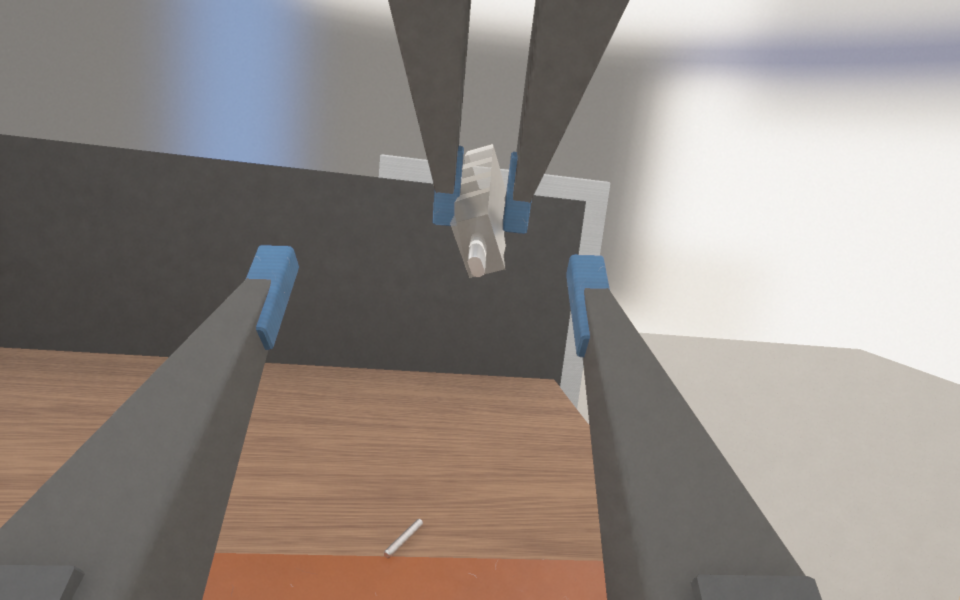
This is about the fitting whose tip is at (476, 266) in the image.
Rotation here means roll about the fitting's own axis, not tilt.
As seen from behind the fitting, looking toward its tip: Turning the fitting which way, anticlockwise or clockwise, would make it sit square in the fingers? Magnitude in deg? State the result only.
22.4° anticlockwise

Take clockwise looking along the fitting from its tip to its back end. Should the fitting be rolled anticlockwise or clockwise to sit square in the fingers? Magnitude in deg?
22.4° clockwise

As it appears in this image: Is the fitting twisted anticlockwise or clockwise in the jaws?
anticlockwise
